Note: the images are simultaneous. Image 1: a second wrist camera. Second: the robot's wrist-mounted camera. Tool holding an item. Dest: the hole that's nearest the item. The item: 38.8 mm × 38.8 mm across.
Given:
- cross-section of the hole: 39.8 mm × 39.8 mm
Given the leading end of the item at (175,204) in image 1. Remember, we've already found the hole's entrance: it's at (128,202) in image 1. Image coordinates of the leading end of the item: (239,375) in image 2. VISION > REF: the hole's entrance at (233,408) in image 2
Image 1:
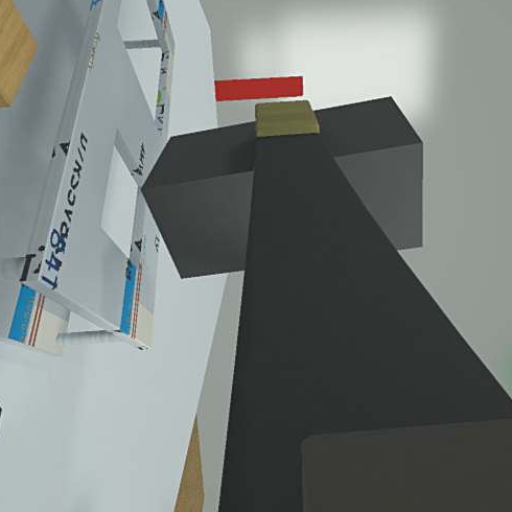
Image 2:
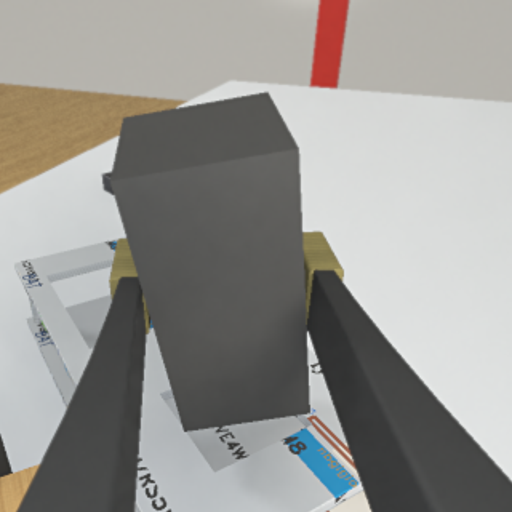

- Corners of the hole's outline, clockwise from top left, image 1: (116,127), (147,185), (138,270), (100,226)
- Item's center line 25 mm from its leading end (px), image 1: (240,194)
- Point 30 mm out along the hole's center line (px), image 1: (208,197)
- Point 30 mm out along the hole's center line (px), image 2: (236,342)
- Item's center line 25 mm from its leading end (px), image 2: (230,320)
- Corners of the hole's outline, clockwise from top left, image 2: (159,393), (248,358), (313,424), (214,472)
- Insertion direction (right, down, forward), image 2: [0.00, 0.85, 0.53]
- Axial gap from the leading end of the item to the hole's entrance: 17.9 mm
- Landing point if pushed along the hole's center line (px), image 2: (237,413)
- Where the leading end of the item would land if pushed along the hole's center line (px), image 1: (127,208)
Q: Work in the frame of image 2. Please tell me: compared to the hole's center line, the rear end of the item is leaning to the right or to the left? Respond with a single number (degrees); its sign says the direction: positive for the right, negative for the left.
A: -9
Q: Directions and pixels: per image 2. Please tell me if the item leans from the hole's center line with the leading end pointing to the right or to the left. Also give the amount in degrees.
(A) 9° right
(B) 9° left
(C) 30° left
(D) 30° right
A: A
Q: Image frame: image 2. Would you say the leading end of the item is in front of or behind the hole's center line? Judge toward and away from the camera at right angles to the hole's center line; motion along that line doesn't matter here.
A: In front
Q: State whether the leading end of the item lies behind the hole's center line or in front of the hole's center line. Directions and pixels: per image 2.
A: In front
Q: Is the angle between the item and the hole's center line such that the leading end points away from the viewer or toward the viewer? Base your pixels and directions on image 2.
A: Away
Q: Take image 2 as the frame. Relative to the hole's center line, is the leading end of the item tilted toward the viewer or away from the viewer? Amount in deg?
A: 6° away
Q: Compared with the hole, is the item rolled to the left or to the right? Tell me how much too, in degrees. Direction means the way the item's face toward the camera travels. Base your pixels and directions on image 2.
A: 27° left
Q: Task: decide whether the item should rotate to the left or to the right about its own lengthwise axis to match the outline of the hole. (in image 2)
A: Right
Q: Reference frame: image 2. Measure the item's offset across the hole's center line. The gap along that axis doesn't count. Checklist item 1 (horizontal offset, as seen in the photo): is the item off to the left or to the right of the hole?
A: Right
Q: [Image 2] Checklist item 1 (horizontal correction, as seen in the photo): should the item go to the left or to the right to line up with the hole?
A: Left
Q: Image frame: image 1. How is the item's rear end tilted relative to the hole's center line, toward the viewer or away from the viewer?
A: Toward
